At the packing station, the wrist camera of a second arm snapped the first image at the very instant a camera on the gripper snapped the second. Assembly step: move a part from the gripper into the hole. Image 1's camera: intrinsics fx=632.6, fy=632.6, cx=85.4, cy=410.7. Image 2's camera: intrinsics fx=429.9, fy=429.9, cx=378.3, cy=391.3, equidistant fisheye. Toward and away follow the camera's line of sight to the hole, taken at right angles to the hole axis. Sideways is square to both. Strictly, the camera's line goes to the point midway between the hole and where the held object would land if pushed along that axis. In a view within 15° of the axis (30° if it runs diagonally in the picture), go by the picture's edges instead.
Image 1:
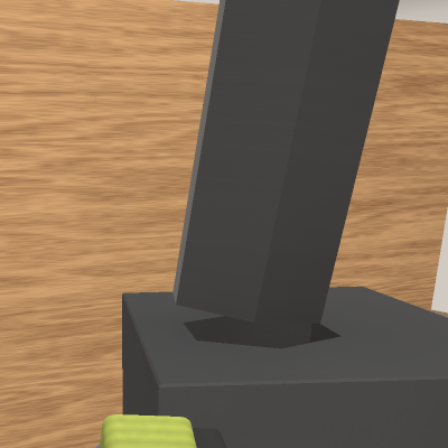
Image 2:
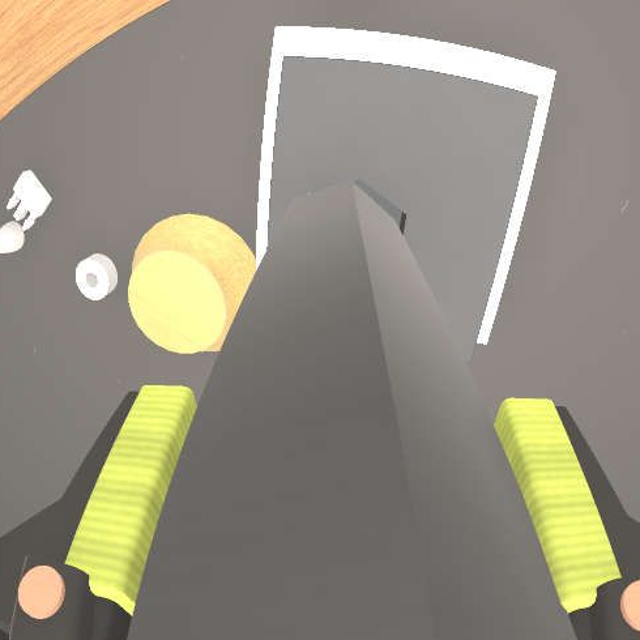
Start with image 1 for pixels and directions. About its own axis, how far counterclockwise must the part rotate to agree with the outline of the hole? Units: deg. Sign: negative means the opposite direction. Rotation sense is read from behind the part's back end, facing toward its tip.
6
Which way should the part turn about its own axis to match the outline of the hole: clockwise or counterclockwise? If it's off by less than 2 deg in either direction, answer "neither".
counterclockwise
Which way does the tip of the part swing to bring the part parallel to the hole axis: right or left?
right
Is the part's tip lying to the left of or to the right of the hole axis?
left
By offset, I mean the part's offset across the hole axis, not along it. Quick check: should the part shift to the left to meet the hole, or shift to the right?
It should shift to the right.
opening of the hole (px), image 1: (257, 329)
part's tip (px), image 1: (241, 306)
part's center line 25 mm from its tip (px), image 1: (263, 196)
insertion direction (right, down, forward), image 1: [0.03, 0.94, 0.34]
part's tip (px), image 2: (337, 236)
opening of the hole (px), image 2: (352, 235)
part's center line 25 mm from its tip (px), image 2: (337, 261)
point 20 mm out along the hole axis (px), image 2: (344, 251)
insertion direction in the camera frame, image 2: [0.05, -0.57, 0.82]
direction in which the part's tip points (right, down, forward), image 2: [-0.09, -0.59, 0.80]
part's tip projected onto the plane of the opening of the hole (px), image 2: (340, 232)
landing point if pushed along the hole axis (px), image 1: (240, 329)
